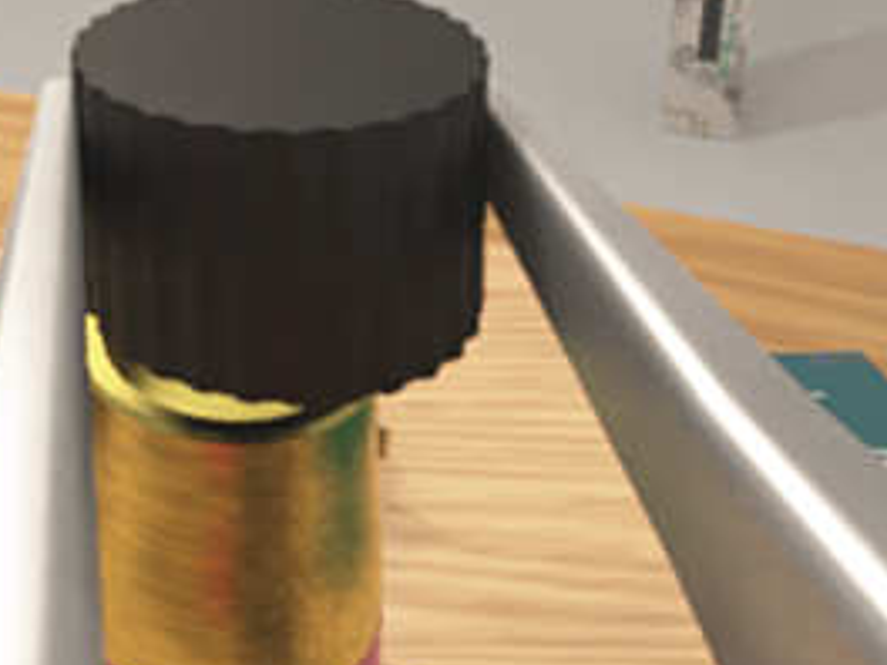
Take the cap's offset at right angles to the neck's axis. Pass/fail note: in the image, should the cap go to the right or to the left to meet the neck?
To the left

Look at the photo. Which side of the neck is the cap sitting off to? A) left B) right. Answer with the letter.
B

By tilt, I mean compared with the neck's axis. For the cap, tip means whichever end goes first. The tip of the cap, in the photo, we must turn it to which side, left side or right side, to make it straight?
left

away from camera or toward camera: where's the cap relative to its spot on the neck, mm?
toward camera, 10.7 mm

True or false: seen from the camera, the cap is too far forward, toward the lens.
True

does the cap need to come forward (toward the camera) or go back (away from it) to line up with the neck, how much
back, 10.7 mm
